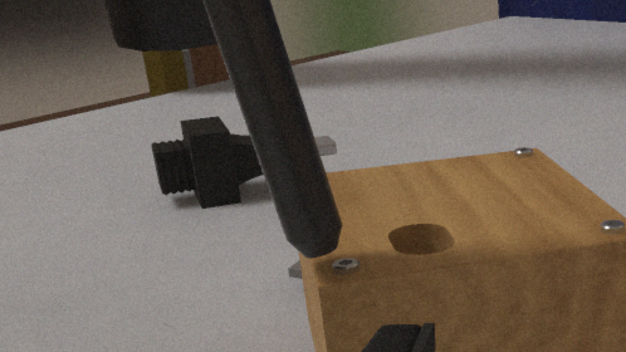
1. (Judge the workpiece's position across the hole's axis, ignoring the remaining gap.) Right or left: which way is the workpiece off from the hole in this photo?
It's off to the left.

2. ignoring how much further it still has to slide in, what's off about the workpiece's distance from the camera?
it's too close

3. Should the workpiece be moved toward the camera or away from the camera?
away from the camera

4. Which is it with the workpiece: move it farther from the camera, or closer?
Move it farther from the camera, 11.4 mm.

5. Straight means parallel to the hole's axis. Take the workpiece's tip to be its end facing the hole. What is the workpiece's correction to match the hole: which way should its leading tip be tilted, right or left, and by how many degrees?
Left, 10 degrees

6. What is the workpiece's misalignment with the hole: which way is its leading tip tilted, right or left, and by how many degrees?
Right, 10 degrees
